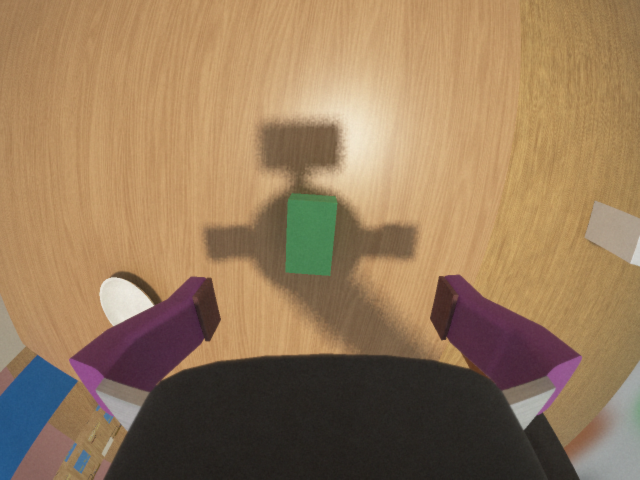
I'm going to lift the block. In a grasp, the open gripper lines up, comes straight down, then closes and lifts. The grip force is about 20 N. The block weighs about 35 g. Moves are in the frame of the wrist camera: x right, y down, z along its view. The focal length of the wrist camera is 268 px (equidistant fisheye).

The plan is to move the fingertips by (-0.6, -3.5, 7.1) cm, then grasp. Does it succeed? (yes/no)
yes

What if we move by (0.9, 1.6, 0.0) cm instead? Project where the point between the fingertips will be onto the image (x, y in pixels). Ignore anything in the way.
(346, 336)

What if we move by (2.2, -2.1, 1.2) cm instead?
(370, 251)

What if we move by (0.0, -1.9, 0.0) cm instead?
(325, 258)

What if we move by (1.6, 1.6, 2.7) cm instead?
(353, 318)

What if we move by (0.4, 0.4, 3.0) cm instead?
(332, 295)

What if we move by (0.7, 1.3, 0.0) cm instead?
(340, 330)

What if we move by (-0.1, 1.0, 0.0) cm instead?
(324, 323)
